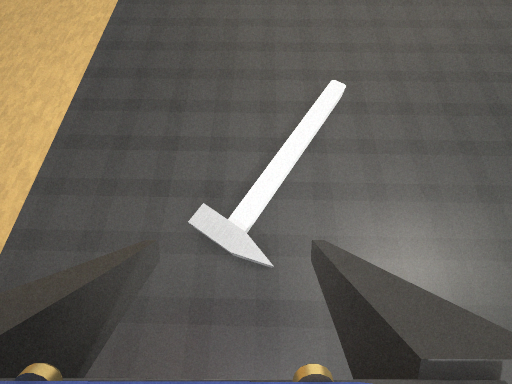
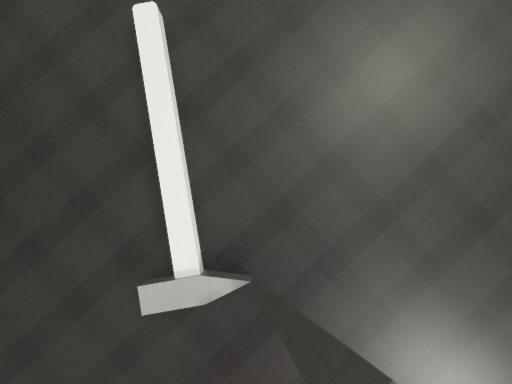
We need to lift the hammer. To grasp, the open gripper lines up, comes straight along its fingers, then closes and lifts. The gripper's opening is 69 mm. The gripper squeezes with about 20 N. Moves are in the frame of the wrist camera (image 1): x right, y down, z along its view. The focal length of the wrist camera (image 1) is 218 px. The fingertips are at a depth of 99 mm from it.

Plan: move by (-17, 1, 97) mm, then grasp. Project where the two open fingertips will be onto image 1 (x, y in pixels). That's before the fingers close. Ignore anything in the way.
(188, 222) and (265, 222)

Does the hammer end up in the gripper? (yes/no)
yes

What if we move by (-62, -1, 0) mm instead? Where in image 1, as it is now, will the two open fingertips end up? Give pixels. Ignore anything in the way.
(22, 248) and (173, 248)

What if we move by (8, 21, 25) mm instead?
(193, 276) and (315, 276)

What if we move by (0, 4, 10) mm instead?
(167, 253) and (306, 253)

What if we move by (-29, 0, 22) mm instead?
(123, 239) and (248, 239)

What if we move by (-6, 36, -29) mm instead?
(102, 383) and (316, 383)

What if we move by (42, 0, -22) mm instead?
(251, 266) and (448, 266)

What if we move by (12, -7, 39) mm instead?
(206, 221) and (315, 221)
